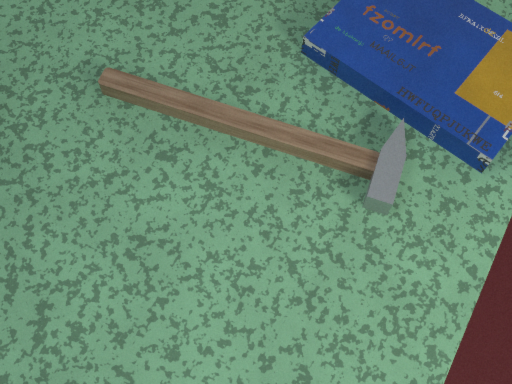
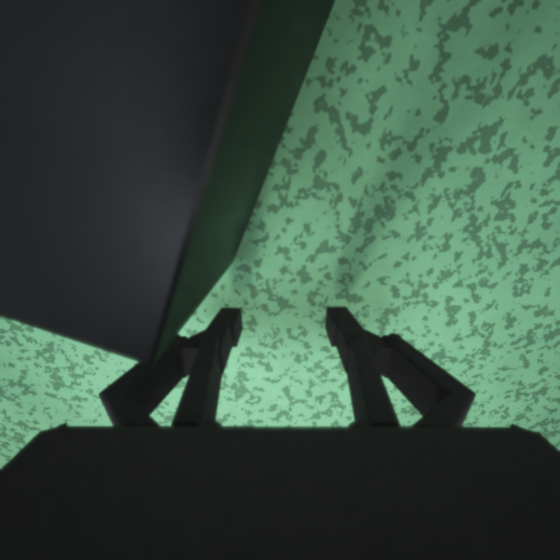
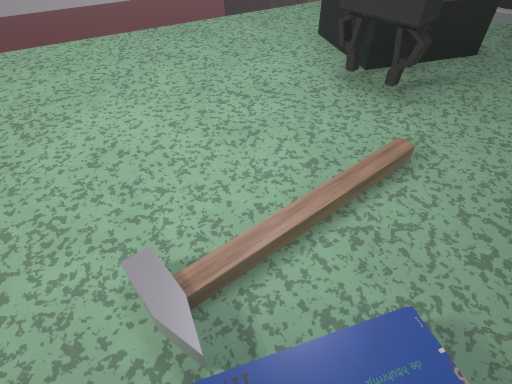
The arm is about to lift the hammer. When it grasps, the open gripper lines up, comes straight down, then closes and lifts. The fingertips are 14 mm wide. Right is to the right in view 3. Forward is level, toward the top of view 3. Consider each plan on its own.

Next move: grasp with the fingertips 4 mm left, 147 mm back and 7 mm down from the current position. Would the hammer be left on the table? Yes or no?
Yes

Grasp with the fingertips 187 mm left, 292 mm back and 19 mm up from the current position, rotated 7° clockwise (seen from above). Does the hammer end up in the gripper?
No.

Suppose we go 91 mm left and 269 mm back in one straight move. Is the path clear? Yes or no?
No

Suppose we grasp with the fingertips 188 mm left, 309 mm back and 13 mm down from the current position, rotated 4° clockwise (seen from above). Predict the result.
A finger hits the table on the way in.

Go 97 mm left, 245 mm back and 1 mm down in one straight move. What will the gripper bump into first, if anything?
The hammer

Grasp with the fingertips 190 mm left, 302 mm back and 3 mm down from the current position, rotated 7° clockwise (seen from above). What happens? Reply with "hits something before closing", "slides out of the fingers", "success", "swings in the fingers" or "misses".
success

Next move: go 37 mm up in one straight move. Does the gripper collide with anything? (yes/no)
no

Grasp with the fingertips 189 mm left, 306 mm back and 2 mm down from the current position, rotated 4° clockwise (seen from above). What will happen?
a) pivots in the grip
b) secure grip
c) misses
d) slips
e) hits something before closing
b

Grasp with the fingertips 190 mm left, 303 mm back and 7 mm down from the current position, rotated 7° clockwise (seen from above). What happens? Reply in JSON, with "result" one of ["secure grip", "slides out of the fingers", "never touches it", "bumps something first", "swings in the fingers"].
{"result": "secure grip"}

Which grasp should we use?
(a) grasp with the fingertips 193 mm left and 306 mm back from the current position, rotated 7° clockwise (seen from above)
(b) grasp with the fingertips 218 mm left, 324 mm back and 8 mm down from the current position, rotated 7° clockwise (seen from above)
(a)
